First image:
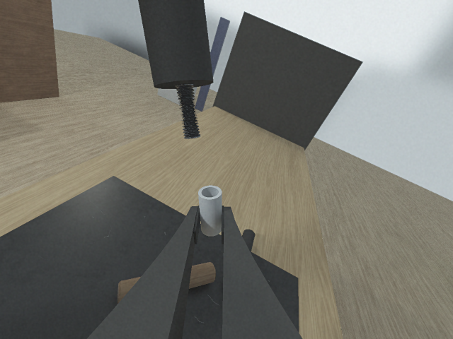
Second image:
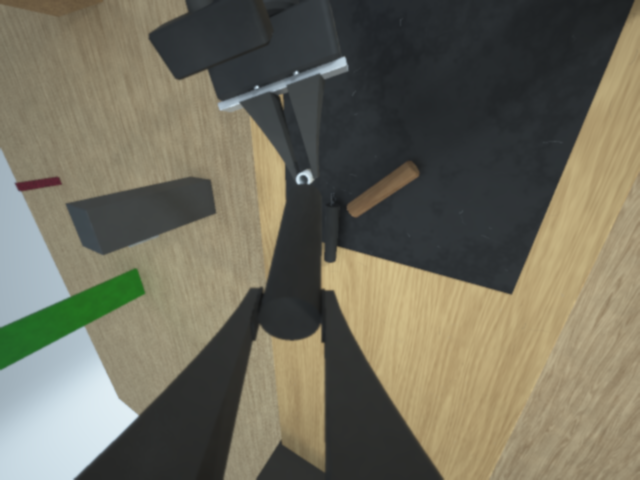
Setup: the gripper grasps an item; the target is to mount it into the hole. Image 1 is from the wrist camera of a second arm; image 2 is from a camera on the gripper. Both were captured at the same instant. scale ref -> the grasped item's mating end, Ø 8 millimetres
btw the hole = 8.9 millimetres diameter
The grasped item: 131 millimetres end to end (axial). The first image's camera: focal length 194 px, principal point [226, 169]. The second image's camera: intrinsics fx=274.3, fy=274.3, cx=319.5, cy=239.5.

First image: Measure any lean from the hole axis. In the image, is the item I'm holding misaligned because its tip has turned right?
Yes
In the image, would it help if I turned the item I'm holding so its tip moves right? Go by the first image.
No
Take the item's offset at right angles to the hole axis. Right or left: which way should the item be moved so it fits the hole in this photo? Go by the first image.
right
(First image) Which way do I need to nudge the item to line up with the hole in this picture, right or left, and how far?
Right, 6.8 mm
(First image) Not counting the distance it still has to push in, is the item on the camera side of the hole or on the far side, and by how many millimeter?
On the far side, 4.9 mm.
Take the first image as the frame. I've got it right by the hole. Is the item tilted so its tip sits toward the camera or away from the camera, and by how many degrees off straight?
Tip toward the camera, 13°
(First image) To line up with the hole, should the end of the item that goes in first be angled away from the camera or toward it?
away
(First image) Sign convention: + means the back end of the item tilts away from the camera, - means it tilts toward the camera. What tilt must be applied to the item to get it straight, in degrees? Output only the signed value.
-13
